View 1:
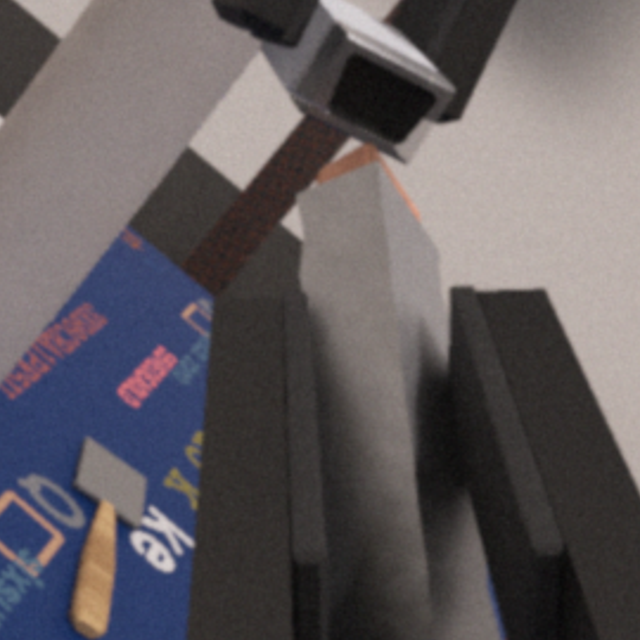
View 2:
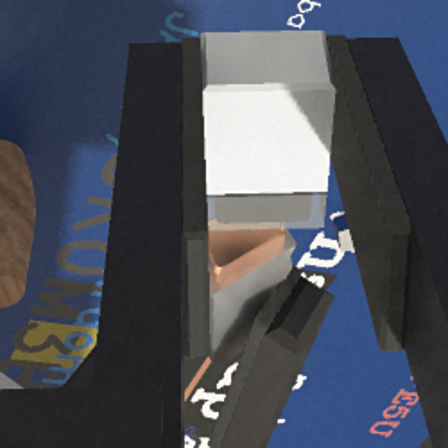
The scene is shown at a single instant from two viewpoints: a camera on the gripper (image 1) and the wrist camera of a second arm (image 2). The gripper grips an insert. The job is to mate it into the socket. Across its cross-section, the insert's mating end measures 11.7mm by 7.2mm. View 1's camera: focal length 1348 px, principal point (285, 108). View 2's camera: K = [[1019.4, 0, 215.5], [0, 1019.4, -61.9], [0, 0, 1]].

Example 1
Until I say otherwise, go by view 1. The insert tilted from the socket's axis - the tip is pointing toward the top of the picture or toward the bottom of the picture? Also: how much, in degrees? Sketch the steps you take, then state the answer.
Tip at (365, 186)
30 mm back along its center line: (390, 425)
If it were straight, that would be at (461, 333)
The difference has a component of 97.7 px toward the bottom of the picture
At about 10.38 px/mm, that's 97.7 / 10.38 = 9.4 mm
Its rear end leans asin(9.4 / 30) = 18° that way, so its tip points toward the top of the picture
=> 18° up

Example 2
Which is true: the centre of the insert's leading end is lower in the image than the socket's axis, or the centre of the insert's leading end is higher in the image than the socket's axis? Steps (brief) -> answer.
Tip at (365, 186), socket at (379, 102)
Gap along the axis ≈ 13.1 mm
Pushed straight in, it lands at (334, 139)
Its miss has a component of 34.1 px toward the bottom of the picture
Scale that way ≈ 8.41 px/mm
Offset = 34.1 / 8.41 = 4.1 mm
=> lower

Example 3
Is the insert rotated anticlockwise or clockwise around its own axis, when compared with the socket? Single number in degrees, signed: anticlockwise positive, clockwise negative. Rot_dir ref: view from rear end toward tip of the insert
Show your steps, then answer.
Across its tip, its midline runs from (337, 198) to (393, 175)
Matched to the socket, that would run from (347, 206) to (383, 166)
So it's rolled about 29° clockwise
=> -29

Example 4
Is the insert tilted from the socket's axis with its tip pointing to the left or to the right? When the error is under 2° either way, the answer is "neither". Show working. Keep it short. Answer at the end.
Tip at (365, 186)
30 mm back along its center line: (390, 425)
If it were straight, that would be at (461, 333)
The difference has a component of 60.0 px to the left
At about 11.58 px/mm, that's 60.0 / 11.58 = 5.2 mm
Its rear end leans asin(5.2 / 30) = 10° that way, so its tip points to the right
=> right

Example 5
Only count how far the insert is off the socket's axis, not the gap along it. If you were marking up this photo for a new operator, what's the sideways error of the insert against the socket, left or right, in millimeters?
Left, 5.1 mm

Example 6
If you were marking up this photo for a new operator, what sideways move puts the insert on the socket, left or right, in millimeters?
Right, 5.1 mm

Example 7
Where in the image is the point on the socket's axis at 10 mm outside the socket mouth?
(405, 135)

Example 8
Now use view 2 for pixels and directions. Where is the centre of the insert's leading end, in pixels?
(239, 230)

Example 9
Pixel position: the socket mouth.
(261, 199)

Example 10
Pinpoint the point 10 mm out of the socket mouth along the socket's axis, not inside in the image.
(259, 250)

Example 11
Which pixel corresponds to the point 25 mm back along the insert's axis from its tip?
(236, 282)

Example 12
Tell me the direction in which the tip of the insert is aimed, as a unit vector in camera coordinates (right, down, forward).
[0.00, -0.57, -0.82]

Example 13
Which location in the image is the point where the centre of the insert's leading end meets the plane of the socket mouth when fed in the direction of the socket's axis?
(240, 164)
